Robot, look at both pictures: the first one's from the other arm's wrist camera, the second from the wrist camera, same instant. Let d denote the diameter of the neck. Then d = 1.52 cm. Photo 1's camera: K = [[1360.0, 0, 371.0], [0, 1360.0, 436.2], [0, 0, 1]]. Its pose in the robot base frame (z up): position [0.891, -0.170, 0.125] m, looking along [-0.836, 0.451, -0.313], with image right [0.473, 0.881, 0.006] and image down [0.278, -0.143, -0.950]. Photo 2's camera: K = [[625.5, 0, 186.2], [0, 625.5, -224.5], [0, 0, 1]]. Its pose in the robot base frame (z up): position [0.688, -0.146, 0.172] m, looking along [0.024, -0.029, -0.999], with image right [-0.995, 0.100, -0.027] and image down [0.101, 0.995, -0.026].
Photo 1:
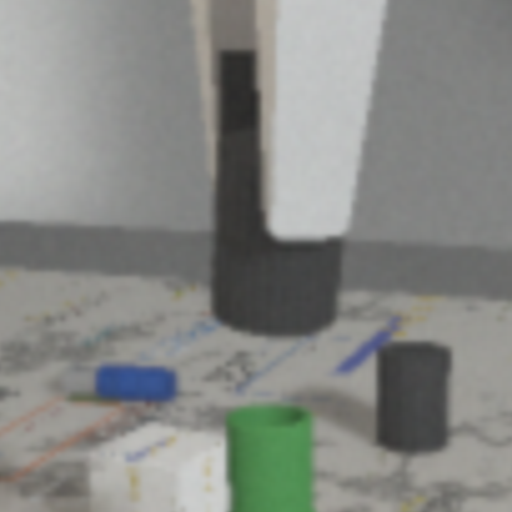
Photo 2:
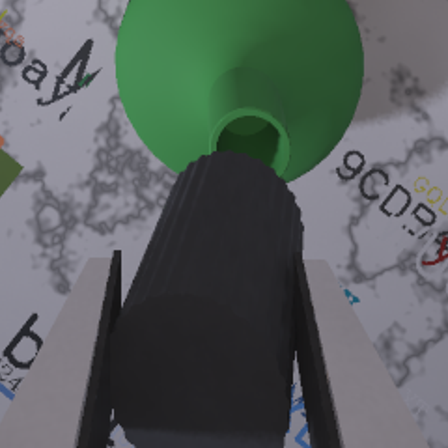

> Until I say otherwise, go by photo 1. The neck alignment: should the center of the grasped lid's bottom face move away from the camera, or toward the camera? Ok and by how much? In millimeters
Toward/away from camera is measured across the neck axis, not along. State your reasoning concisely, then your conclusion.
Photo 1: leading end at (274, 311), neck at (269, 415)
Photo 2: leading end at (234, 220), neck at (250, 150)
Let g be the gap along the axis, d the offset away from photo 1's camera, and s the offset to the right in photo 1
s ≈ 1.1 mm
In photo 1 it looks 17.2 mm out along the axis: 0.95 g + 0.3 d = 17.2
In photo 2 it looks -3.8 mm across the axis (right is positive): 0.9 d - 0.43 s = -3.8
Solving: g = 19.3 mm, d = -3.7 mm
=> Away, 3.7 mm
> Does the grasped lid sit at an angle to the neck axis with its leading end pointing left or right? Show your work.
Leading end at (274, 311)
10 mm back along its center line: (277, 255)
If it were straight, that would be at (273, 251)
The difference has a component of 4.0 px right
At about 6.17 px/mm, that's 4.0 / 6.17 = 0.6 mm
Its rear end leans asin(0.6 / 10) = 3° that way, so its leading end points left
=> Left
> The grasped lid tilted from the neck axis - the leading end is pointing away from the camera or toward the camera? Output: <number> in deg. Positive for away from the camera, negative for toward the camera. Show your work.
If it were straight, the grasped lid would be seen about 77° from end-on
It's seen about 66° from end-on
Its rear end leans 77 - 66 = 11° toward the camera, so its leading end points away from the camera
=> 11
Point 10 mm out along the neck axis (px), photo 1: (268, 359)
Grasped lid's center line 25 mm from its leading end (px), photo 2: (199, 366)
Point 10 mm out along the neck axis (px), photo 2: (254, 184)
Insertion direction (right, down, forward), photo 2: [0.03, 0.03, 1.00]
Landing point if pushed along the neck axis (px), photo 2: (229, 149)
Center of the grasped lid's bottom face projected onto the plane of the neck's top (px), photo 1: (276, 421)
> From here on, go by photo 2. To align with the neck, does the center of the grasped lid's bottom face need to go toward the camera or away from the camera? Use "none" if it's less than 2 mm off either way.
none
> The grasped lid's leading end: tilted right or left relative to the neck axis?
Right
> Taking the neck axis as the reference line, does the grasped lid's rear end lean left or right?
Left
